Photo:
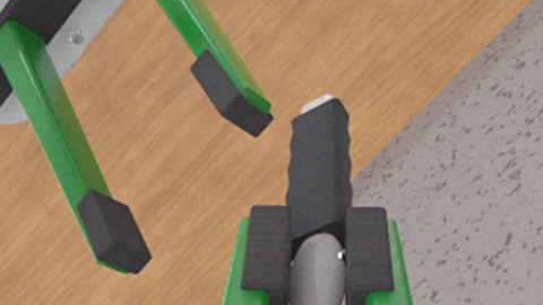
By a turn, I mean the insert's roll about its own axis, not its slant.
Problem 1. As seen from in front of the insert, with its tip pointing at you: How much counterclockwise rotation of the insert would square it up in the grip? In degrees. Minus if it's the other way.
31
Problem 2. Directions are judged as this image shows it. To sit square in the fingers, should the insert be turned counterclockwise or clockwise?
Clockwise
